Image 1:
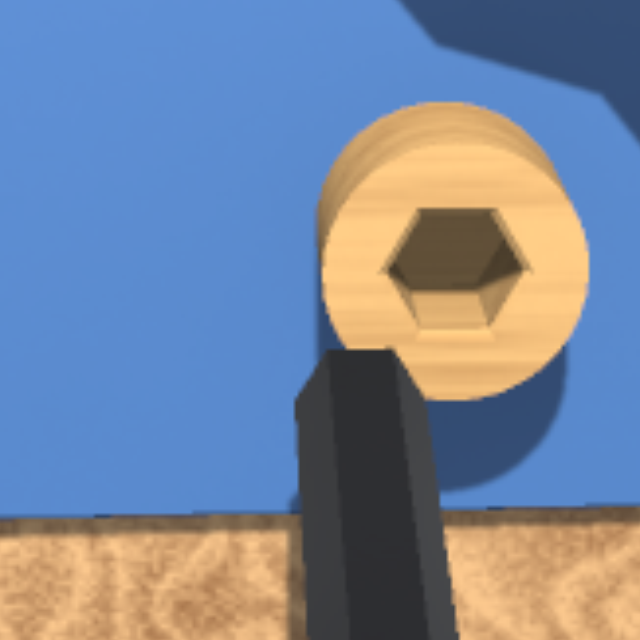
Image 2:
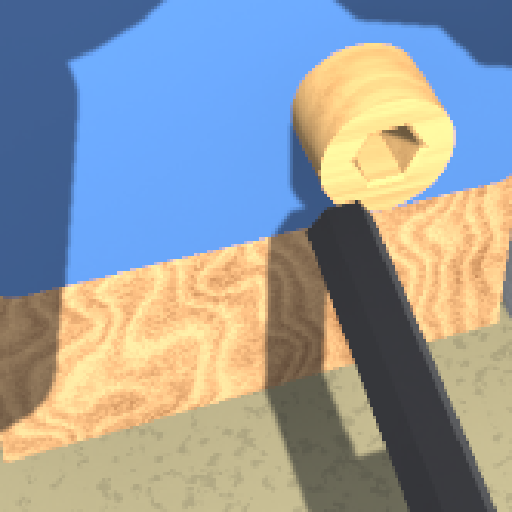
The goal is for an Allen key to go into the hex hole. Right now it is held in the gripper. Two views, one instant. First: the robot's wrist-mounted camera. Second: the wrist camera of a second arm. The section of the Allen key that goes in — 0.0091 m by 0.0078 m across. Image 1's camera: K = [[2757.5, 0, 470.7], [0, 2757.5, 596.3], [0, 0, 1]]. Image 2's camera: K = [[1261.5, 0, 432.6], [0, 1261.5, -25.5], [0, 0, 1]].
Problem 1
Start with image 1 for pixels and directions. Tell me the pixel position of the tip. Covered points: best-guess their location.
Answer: x=359, y=395
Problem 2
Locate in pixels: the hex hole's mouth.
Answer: x=456, y=274
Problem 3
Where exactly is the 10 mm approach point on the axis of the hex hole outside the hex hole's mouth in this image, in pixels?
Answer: x=469, y=318
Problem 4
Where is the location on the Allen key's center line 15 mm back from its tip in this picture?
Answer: x=370, y=505
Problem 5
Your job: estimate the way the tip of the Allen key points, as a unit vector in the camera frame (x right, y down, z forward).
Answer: [-0.08, -0.53, 0.84]
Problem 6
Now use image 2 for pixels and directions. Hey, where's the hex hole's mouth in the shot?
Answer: x=388, y=156
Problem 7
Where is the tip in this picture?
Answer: x=338, y=220
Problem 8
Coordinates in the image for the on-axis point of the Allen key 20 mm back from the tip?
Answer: x=391, y=355
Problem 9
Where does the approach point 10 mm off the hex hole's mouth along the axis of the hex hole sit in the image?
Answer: x=418, y=210
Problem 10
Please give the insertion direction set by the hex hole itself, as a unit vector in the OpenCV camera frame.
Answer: [-0.38, -0.54, 0.75]
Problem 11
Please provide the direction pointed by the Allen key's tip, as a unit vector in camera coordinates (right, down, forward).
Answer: [-0.36, -0.66, 0.66]
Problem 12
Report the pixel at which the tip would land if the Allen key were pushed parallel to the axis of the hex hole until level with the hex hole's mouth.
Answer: x=336, y=216
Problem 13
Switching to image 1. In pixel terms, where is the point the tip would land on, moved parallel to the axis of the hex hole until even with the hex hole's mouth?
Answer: x=359, y=392
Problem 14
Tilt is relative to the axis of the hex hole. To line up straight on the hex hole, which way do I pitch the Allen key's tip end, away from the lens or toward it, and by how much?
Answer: Away from the lens, 9°
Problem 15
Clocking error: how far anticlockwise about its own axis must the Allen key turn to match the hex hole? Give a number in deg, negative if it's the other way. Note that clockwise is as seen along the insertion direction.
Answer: 0
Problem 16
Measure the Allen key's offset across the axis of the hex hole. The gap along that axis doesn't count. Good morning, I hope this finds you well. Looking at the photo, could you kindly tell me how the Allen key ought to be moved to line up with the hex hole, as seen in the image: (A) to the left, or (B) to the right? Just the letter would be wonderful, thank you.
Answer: B
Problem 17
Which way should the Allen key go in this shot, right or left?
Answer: It should go right.
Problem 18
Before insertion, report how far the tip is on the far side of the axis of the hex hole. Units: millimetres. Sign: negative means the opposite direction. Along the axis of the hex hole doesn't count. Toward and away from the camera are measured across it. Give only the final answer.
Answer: 6.8
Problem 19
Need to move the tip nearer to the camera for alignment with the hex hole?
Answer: yes
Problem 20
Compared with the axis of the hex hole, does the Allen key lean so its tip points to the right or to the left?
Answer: right
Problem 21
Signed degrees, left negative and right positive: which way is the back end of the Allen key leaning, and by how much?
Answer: -2°
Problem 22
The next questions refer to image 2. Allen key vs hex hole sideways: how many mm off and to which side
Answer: 9.3 mm, left
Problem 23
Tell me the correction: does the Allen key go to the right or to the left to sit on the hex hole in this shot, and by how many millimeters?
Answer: To the right, 9.3 millimeters
